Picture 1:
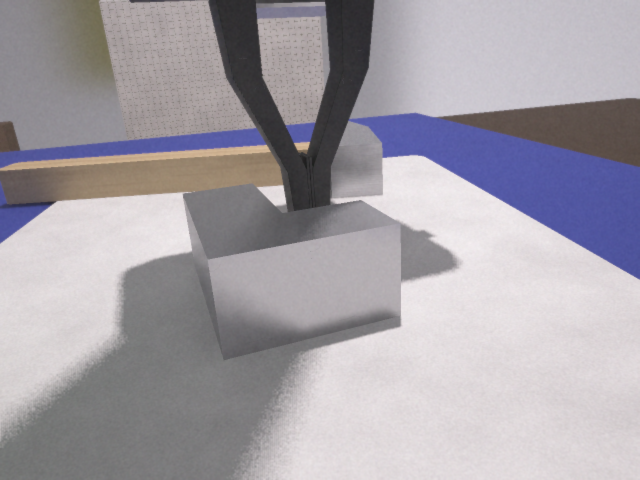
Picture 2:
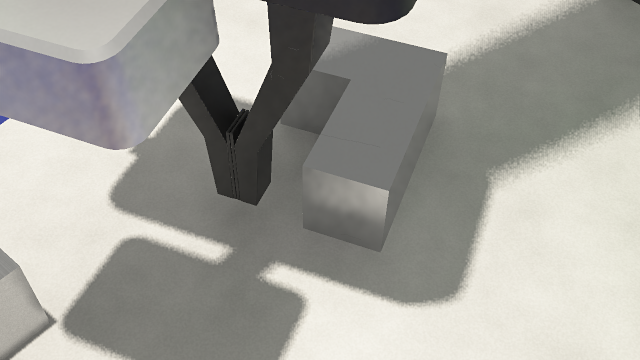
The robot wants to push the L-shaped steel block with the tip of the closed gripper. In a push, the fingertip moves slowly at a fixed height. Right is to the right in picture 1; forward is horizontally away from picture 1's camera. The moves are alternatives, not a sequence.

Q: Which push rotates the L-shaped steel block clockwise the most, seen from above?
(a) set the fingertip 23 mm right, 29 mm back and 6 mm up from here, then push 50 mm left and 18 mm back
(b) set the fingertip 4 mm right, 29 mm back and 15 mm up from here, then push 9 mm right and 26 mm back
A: (b)

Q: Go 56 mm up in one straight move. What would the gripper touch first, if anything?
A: Nothing

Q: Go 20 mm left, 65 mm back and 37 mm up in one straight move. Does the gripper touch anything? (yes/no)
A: yes

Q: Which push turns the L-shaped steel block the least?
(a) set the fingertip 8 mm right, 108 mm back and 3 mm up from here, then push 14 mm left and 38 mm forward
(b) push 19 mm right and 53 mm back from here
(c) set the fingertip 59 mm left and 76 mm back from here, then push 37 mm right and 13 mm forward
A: (a)

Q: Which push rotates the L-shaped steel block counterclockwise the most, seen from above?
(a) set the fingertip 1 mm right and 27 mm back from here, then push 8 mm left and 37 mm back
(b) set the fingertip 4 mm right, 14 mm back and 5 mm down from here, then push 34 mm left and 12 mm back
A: (b)

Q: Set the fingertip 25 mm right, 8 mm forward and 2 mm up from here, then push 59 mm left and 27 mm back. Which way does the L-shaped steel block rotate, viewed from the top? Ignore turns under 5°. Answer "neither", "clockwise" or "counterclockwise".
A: counterclockwise

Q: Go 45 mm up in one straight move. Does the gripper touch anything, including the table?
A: No

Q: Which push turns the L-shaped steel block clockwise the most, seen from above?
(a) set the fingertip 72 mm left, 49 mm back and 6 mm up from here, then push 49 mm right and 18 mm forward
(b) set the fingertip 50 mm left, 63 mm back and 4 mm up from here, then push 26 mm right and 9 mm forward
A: (a)
